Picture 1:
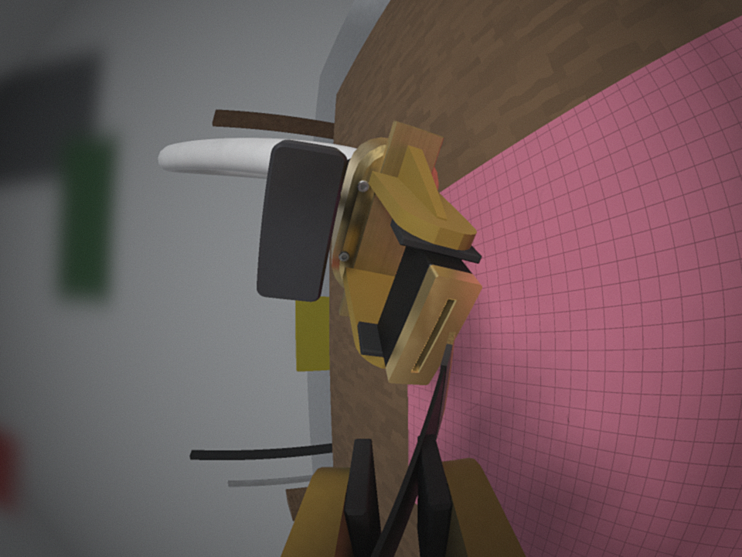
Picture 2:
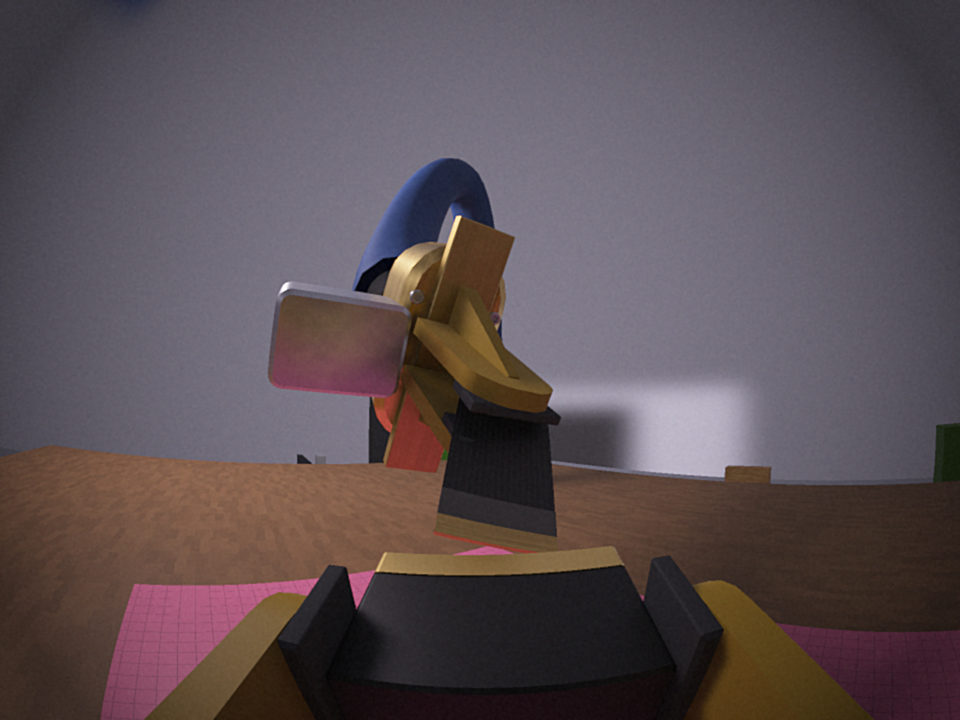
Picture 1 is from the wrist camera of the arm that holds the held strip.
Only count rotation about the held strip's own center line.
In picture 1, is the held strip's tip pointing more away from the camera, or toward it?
away
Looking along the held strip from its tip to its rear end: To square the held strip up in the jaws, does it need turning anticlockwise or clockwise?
clockwise
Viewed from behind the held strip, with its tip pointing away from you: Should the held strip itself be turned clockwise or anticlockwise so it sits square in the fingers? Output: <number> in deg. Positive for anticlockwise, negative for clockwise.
2
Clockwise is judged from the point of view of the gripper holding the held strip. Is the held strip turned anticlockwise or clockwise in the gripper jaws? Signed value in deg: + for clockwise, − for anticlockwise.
2
